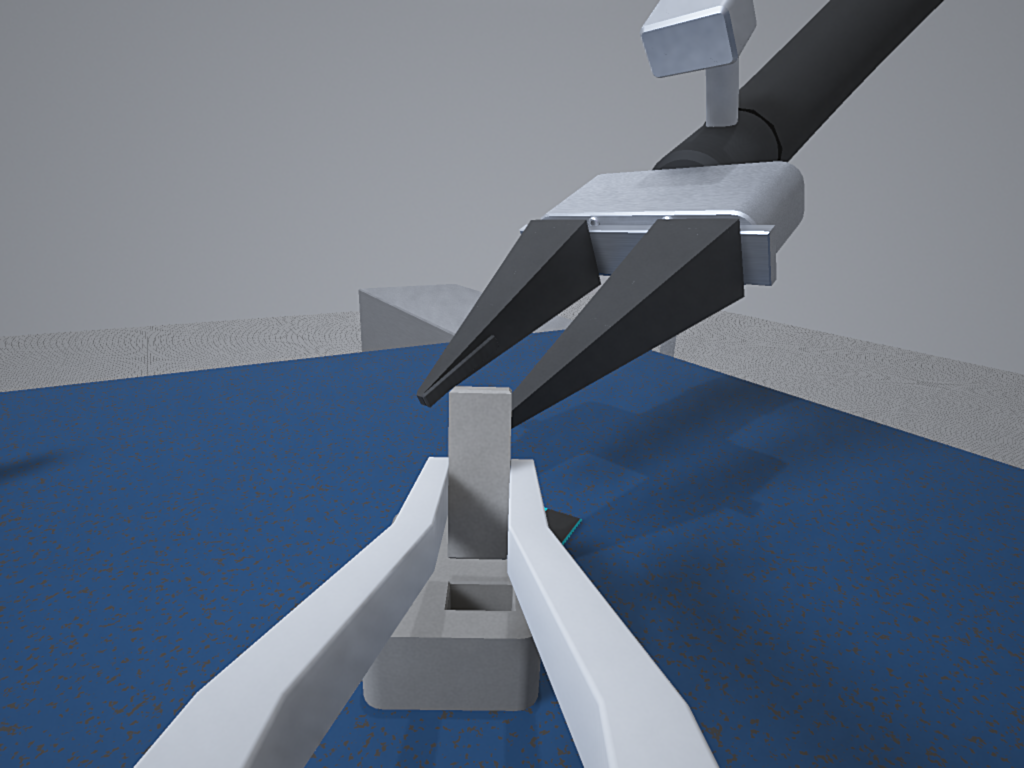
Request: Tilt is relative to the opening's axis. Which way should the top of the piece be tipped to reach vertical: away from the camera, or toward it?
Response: toward
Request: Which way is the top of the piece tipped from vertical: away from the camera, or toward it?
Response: away
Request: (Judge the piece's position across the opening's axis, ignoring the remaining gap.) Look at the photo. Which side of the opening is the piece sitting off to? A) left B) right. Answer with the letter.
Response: A
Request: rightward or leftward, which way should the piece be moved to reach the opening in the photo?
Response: rightward
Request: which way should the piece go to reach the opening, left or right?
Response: right
